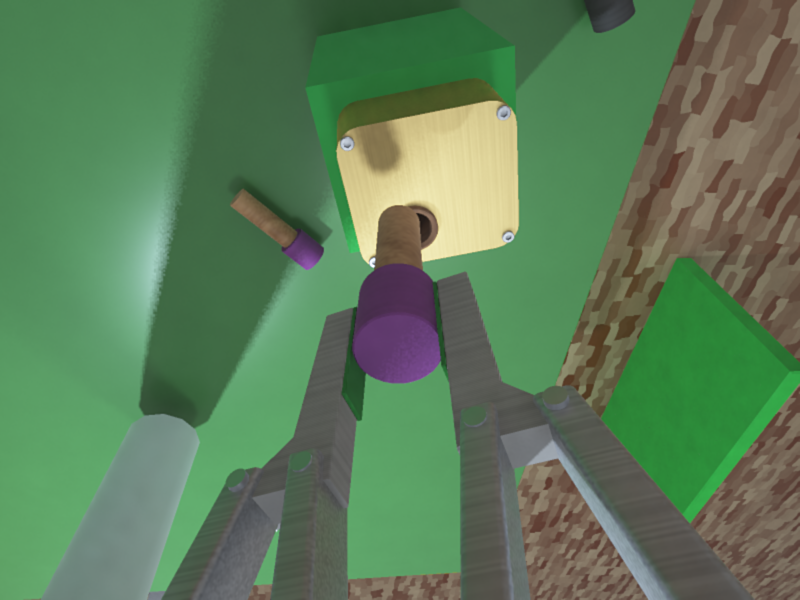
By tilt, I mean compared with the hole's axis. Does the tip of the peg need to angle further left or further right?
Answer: Further left
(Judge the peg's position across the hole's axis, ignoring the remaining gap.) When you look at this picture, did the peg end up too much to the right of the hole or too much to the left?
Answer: left
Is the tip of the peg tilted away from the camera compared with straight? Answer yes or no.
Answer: yes
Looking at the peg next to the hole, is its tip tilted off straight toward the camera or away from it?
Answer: Its tip is tilted off away from the camera.
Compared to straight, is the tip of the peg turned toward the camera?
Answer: No
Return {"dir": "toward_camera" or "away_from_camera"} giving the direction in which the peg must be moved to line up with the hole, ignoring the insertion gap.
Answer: {"dir": "away_from_camera"}
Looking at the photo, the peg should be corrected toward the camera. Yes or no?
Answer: No
